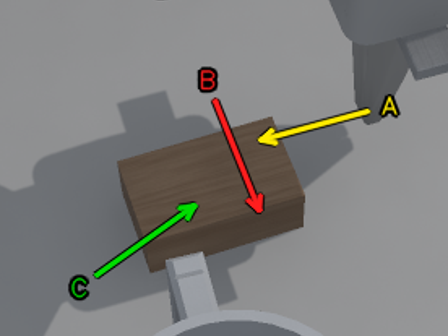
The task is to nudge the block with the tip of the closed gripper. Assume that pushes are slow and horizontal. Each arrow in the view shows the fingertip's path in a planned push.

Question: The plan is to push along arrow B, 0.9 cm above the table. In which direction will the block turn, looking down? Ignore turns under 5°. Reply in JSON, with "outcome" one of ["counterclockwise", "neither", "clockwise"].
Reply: {"outcome": "clockwise"}
